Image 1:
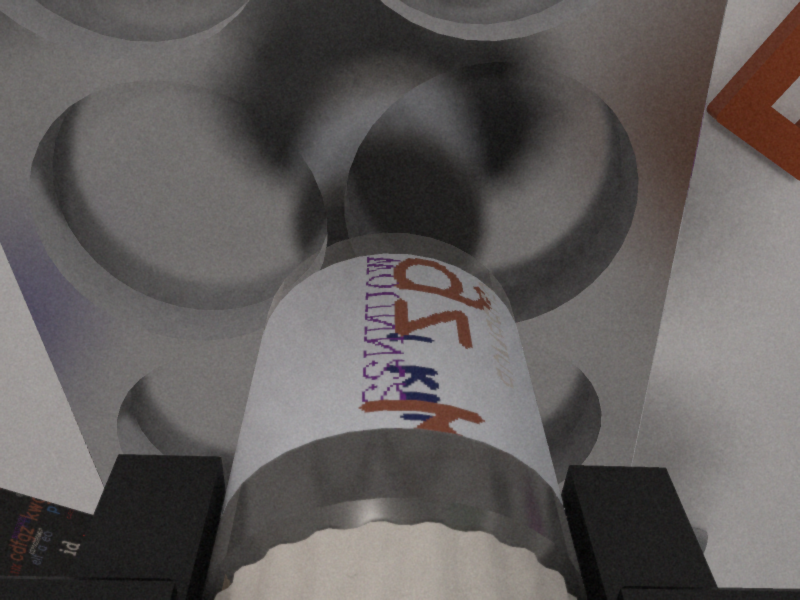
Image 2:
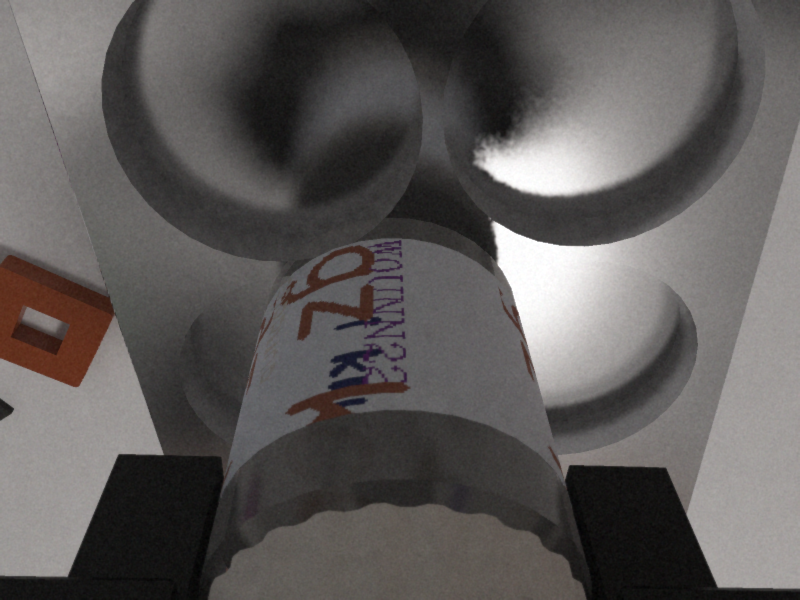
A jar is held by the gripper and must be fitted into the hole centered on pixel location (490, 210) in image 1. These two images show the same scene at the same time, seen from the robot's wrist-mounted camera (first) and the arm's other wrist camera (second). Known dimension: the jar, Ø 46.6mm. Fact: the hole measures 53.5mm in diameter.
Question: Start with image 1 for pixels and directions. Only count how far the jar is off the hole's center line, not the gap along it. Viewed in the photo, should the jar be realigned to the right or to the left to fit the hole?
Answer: Right

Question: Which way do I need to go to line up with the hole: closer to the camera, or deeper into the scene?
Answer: Closer to the camera.
